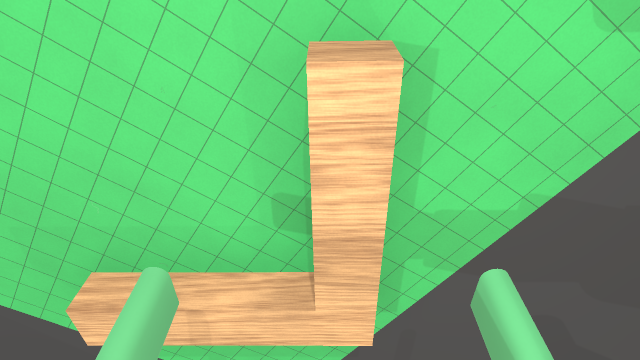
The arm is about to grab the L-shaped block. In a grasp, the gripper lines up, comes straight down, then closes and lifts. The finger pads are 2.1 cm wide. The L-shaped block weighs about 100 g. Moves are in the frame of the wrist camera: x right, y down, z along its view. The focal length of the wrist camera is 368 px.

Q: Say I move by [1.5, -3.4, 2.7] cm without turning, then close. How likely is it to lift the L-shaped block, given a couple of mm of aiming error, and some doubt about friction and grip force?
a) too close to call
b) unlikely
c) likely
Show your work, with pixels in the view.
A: Open fingertips: [237, 184] and [483, 185]
Their height above the table: 0.9 cm
Way in: clear.
The fingers overlap it by 1.4 cm from their tips.
Width at the pads: 2.7 cm
Once gripped, the pads press on it head-on.
Weight: about 100 g
Center of mass: [274, 265], 5.6 cm horizontally from the middle of where it's gripped
The pads can hold that.
Answer: c

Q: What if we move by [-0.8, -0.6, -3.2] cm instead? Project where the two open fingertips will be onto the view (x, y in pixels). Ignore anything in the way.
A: [92, 304] and [499, 306]

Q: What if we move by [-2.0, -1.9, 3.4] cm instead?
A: [158, 221] and [393, 222]

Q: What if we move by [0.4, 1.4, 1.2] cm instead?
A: [198, 317] and [472, 319]
